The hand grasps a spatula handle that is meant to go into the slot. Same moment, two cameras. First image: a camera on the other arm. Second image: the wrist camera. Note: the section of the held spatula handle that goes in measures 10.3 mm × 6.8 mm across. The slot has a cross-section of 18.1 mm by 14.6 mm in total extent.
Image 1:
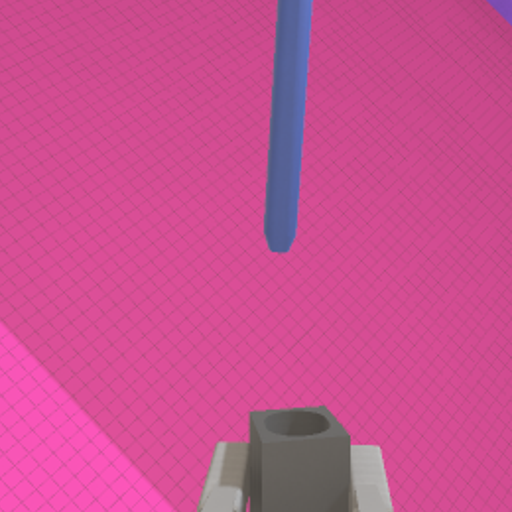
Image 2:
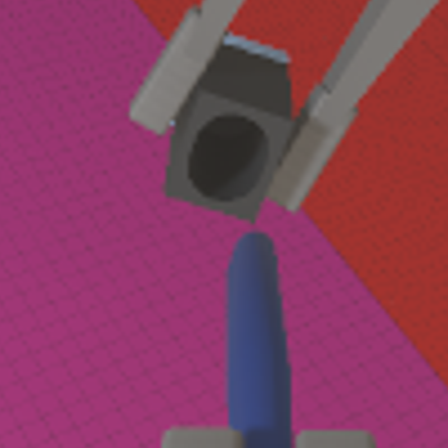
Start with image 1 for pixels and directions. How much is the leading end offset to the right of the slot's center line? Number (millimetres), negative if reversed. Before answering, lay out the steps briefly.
Leading end at [278, 250], slot at [296, 422]
Gap along the axis ≈ 39.5 mm
Pushed straight in, it lands at [278, 424]
Its miss has a component of 18.5 px left
Scale that way ≈ 4.41 px/mm
Offset = 18.5 / 4.41 = 4.2 mm
So: -4.2
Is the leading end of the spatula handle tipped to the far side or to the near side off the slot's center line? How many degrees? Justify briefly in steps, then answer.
If it were straight, the spatula handle would be seen about 88° from end-on
It's seen about 80° from end-on
Its rear end leans 88 - 80 = 8° to the near side, so its leading end points to the far side
So: 8° to the far side
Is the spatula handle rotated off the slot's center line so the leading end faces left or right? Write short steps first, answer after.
Leading end at [278, 250]
50 mm back along its center line: [293, 19]
If it were straight, that would be at [278, 27]
The difference has a component of 14.9 px right
At about 4.59 px/mm, that's 14.9 / 4.59 = 3.2 mm
Its rear end leans asin(3.2 / 50) = 4° that way, so its leading end points left
So: left
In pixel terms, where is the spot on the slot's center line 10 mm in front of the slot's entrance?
[296, 379]
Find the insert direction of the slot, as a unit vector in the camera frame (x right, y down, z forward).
[0.00, 1.00, 0.01]
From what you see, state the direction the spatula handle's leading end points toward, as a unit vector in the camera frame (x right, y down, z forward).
[-0.08, 0.99, 0.15]
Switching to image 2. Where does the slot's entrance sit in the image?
[228, 158]
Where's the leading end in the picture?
[251, 254]
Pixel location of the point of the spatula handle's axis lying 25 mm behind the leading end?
[254, 304]
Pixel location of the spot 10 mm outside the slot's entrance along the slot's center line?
[227, 178]
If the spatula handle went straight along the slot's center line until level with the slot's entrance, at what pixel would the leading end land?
[250, 163]
